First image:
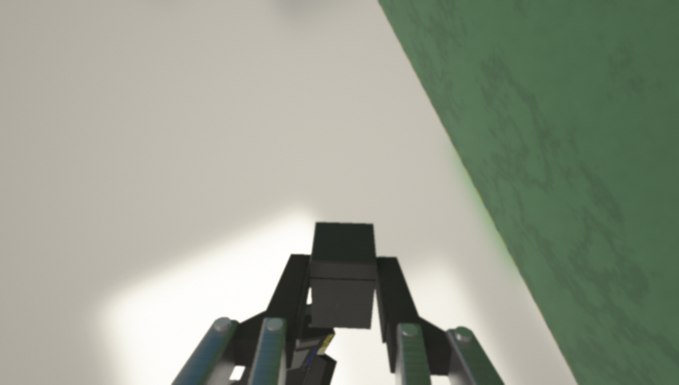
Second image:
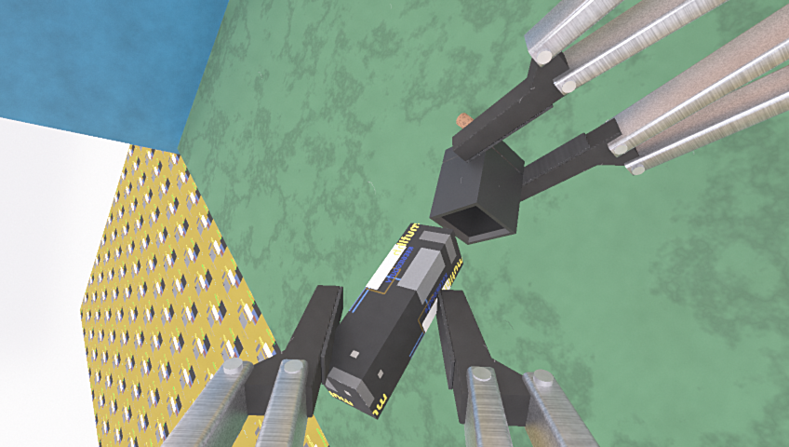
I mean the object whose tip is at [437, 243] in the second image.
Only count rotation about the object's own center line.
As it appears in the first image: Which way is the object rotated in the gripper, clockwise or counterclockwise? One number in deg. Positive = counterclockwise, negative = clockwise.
-22
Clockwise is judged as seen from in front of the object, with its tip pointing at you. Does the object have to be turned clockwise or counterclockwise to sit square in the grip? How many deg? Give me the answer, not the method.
Counterclockwise, 22°
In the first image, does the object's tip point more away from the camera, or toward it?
Toward
